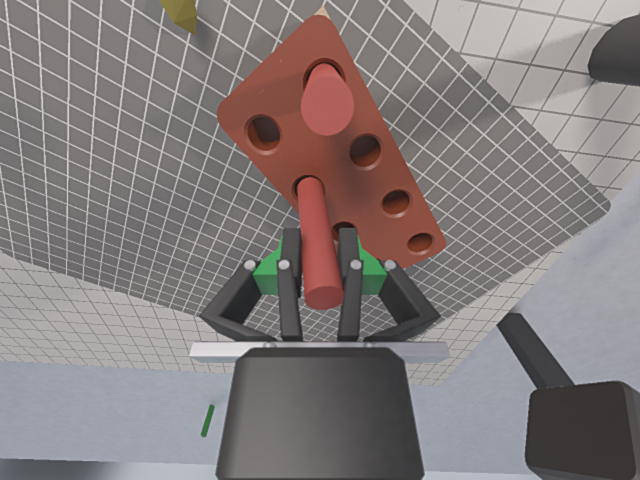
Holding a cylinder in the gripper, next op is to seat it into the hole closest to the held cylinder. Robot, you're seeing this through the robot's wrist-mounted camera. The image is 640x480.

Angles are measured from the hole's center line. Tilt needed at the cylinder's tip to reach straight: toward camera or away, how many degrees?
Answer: Away, 4°
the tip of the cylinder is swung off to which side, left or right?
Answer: left
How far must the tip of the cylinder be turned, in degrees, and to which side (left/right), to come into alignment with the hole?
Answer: 6 degrees, right
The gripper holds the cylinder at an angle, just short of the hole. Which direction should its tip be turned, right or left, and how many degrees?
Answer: Right, 6 degrees
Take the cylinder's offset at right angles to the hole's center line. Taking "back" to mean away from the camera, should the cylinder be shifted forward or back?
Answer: back
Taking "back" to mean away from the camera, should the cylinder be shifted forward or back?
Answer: back
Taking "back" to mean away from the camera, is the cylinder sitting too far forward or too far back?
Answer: too far forward
